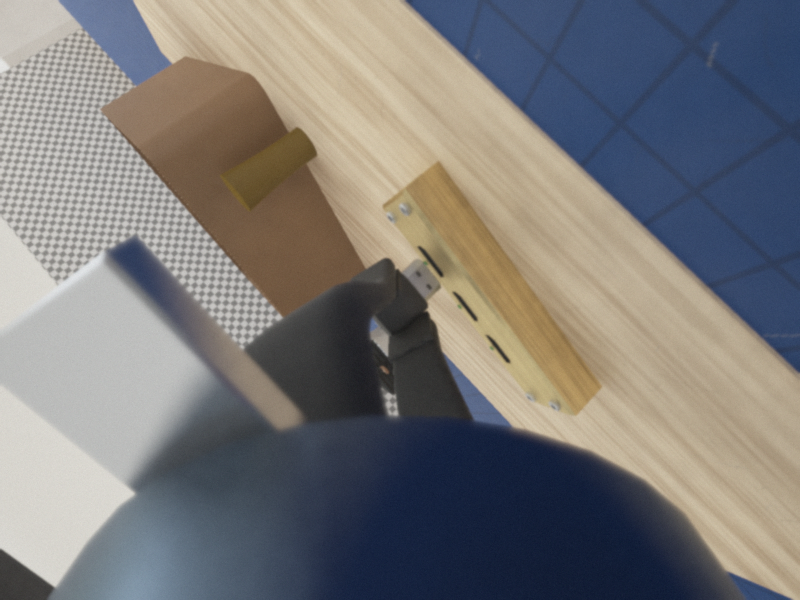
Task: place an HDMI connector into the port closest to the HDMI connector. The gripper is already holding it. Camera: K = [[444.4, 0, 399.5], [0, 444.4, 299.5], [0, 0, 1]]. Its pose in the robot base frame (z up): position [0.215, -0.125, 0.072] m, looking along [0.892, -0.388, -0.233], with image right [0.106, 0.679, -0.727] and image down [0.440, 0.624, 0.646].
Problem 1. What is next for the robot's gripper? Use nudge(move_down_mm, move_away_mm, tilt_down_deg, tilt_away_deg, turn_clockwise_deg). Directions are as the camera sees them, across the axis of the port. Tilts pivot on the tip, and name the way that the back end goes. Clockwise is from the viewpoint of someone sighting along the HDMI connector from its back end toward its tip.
nudge(-2.6, -0.6, -2, 0, -2)
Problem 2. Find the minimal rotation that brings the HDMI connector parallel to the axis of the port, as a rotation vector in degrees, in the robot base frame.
[2, -1, 0]
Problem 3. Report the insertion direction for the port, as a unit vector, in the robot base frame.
[0.00, 0.00, -1.00]
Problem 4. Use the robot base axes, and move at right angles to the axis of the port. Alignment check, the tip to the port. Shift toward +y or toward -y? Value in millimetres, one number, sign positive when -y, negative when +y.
+2.1
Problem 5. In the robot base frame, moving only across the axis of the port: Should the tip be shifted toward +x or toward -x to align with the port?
-x
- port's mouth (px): [431, 261]
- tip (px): [429, 272]
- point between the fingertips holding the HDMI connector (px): [394, 303]
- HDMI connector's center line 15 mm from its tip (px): [400, 300]
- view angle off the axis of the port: 70°
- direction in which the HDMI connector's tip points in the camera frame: [0.70, -0.67, 0.22]
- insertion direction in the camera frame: [0.73, -0.65, 0.23]
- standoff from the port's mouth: 3.1 mm
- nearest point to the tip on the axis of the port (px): [425, 267]
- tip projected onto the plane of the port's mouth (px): [435, 267]
